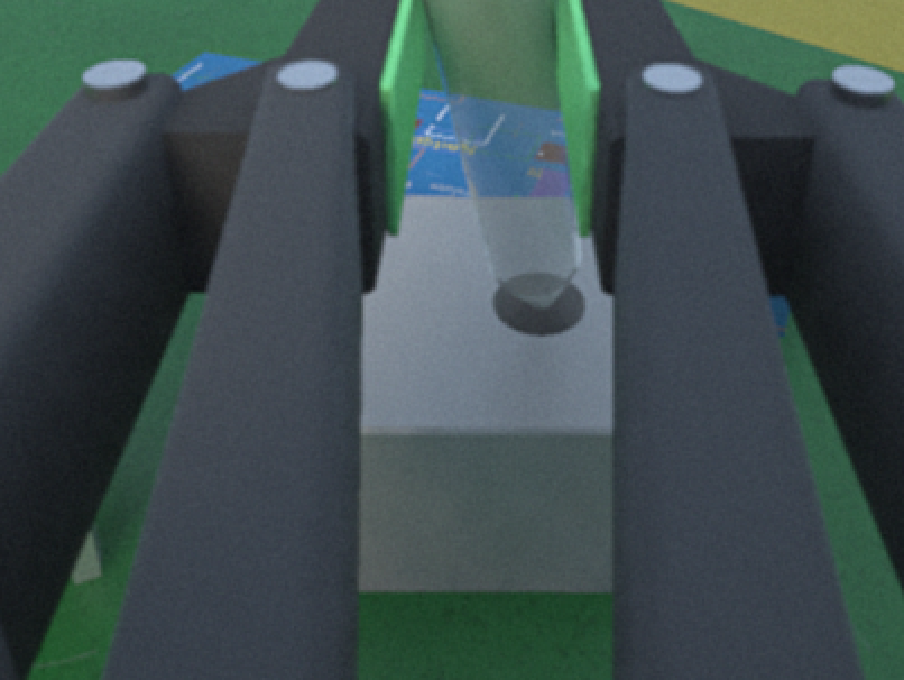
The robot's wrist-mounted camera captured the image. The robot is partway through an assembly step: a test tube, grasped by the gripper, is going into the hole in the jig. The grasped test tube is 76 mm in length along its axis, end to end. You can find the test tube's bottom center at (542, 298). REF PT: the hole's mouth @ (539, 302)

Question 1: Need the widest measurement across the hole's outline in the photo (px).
93
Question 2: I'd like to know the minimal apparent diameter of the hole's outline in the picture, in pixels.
63
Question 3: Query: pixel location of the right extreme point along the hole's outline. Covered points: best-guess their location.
(585, 305)
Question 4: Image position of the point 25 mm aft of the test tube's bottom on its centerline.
(526, 210)
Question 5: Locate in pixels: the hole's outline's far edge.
(540, 272)
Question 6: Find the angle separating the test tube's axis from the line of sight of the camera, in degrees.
31
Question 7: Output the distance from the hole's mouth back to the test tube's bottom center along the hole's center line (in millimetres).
5
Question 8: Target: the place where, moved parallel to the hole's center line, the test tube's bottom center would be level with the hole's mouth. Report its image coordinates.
(541, 320)
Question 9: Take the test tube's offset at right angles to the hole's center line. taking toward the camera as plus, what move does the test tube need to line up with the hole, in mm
-4 mm
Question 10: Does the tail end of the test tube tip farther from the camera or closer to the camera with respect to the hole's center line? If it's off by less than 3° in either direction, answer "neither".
Closer
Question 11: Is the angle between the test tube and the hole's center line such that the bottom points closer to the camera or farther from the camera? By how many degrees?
19° farther
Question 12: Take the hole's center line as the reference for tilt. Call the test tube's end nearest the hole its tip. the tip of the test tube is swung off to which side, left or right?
right
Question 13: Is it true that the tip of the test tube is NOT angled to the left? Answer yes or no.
yes
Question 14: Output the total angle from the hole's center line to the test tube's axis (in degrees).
20
